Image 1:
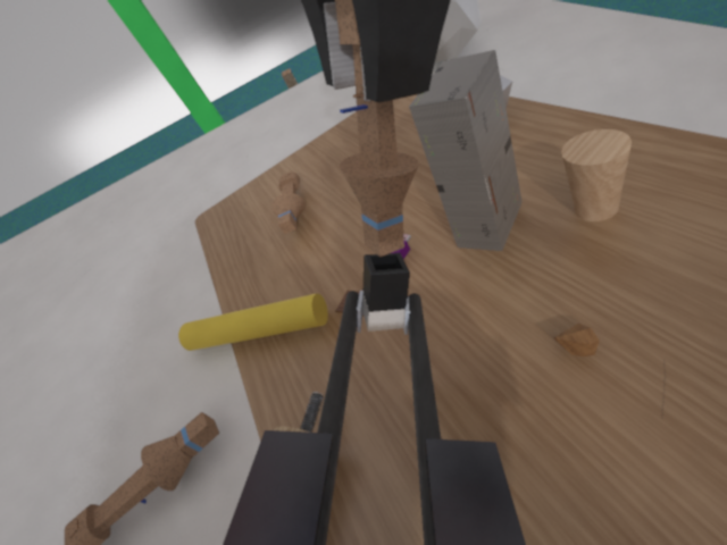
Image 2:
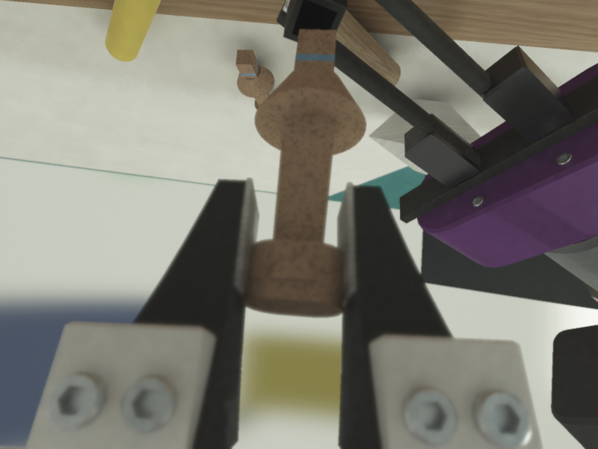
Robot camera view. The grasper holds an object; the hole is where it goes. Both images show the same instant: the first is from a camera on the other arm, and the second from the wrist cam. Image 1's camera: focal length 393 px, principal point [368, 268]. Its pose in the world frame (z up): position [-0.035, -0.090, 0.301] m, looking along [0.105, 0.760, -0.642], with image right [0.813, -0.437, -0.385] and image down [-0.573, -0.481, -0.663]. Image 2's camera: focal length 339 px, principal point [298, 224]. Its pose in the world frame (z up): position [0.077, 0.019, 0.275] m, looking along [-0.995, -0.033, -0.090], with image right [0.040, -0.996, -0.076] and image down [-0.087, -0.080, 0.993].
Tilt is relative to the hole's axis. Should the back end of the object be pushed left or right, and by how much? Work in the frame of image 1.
Right, 7°
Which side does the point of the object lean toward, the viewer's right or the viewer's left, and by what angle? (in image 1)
The viewer's right, 7°
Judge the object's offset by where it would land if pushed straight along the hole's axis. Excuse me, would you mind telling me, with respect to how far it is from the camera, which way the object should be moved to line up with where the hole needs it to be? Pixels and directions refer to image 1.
Farther from the camera
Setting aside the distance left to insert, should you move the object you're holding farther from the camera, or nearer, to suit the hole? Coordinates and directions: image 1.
Farther
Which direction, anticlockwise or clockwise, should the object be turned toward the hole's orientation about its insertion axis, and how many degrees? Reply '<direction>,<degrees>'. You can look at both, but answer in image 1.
clockwise,21
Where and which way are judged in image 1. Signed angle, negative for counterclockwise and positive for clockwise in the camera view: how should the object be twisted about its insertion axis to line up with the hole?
21°
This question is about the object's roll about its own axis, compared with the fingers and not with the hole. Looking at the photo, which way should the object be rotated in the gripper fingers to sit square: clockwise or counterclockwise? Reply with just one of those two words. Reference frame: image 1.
clockwise
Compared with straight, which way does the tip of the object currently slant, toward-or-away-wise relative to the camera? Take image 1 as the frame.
Away from the camera
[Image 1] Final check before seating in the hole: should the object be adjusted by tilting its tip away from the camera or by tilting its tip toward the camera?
It should be adjusted by tilting its tip 2° toward the camera.
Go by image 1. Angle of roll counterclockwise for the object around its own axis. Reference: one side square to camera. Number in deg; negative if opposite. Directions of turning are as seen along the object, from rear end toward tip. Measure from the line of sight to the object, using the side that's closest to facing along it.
31
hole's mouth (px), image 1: [386, 262]
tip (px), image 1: [384, 246]
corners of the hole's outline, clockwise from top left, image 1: [370, 256], [396, 254], [403, 268], [375, 270]
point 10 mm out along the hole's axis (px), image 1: [388, 237]
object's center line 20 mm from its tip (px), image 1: [380, 192]
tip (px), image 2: [317, 45]
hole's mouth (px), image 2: [314, 23]
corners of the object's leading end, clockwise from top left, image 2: [300, 29], [335, 30], [333, 61], [301, 60]
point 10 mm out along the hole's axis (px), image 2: [313, 42]
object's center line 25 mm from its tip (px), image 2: [311, 113]
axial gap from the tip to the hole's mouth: 7.5 mm
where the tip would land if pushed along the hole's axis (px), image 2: [318, 31]
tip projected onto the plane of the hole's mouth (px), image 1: [383, 265]
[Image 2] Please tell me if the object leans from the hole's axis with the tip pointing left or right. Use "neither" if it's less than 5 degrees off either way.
neither
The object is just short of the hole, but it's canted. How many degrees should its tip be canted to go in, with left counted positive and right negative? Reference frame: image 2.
+2°
